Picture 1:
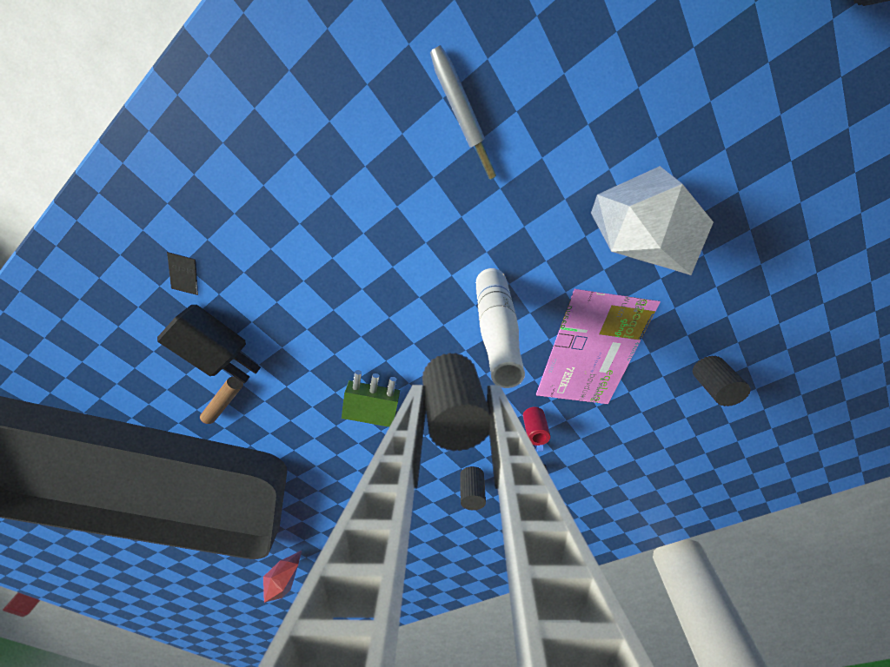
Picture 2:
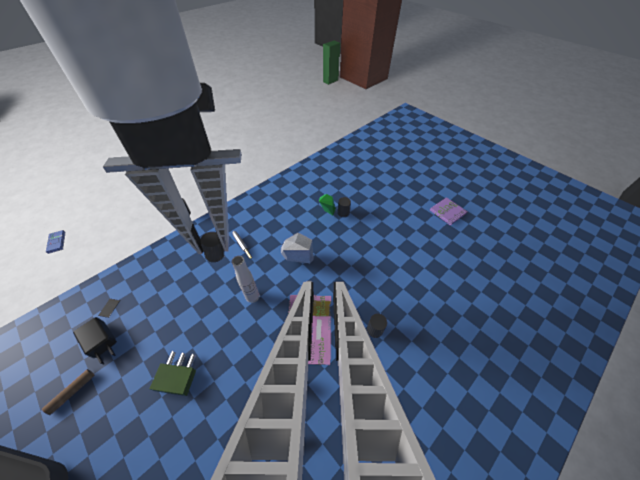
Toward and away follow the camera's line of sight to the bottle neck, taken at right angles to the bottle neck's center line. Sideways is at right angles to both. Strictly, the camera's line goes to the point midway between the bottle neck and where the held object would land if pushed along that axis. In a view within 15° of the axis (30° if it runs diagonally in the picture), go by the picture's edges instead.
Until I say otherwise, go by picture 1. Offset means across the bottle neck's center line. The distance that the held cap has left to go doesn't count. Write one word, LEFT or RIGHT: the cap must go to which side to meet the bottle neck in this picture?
RIGHT
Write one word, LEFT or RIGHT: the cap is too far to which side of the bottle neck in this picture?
LEFT
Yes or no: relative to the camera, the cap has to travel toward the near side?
No
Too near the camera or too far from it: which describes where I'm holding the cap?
Too near the camera.
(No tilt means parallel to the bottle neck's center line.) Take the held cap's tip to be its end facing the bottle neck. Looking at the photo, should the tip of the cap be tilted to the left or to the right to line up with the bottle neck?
To the right.
